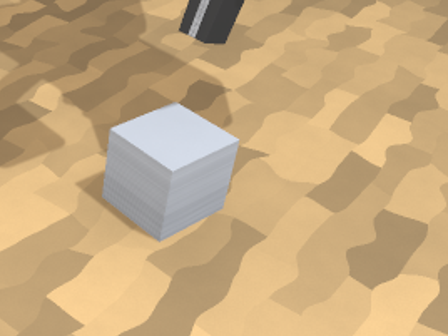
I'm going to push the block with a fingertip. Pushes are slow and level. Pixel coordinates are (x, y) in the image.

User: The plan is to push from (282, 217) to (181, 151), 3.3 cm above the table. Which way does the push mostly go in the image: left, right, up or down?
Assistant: left

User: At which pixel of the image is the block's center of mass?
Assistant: (167, 169)

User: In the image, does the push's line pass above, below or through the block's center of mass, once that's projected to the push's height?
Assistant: Through it

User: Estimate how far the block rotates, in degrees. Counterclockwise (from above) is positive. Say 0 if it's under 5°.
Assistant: 0
